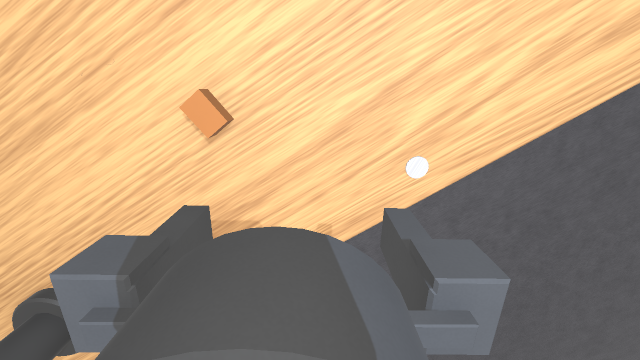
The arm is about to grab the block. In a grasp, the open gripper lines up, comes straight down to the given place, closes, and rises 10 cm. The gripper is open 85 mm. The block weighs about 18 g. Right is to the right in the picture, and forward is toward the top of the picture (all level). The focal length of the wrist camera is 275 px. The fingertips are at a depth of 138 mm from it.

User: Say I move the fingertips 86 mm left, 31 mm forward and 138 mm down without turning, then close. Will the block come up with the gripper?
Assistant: Yes
